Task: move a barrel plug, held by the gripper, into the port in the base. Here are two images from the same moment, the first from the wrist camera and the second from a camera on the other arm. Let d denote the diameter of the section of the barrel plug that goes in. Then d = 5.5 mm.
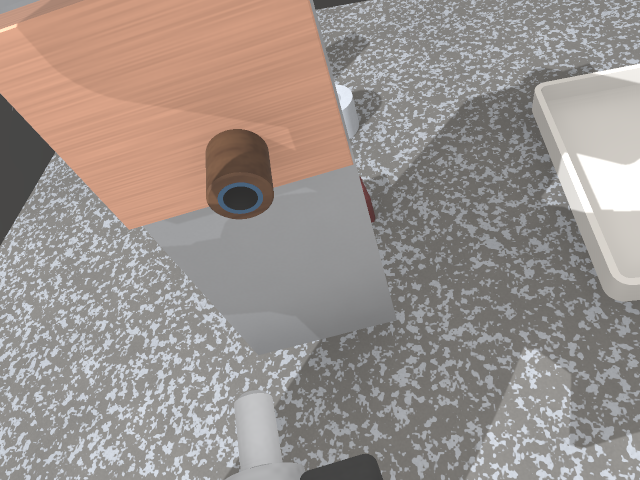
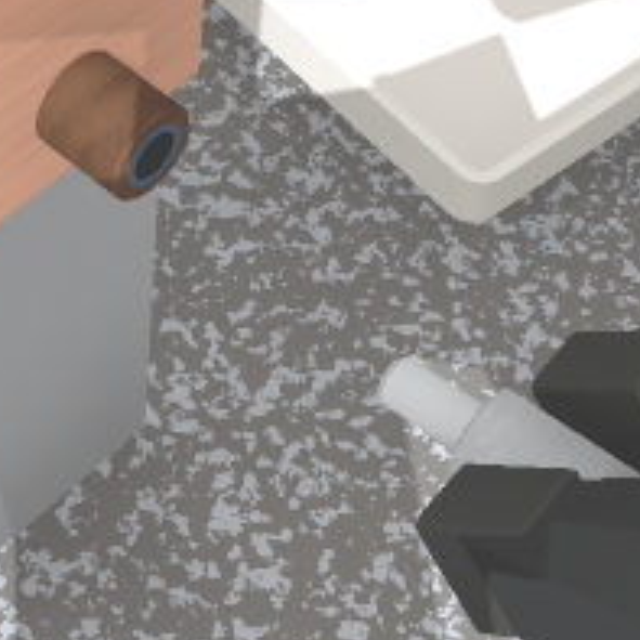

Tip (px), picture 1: (252, 395)
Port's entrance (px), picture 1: (240, 198)
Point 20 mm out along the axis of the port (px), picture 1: (246, 292)
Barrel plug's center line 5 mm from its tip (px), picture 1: (257, 430)
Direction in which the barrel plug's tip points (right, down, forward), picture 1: [-0.21, -0.76, 0.62]
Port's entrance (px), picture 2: (154, 155)
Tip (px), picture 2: (388, 375)
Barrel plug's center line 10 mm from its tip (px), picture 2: (469, 427)
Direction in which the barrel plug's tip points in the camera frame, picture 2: [-0.77, -0.49, 0.41]
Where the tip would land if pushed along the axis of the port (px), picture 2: (142, 189)
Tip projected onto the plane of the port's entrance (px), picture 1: (240, 215)

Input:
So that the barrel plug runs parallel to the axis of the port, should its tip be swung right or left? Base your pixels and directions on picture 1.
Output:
Right

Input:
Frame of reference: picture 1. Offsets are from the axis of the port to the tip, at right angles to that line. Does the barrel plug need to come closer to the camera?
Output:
Yes.

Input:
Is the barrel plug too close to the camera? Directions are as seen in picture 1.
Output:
No.
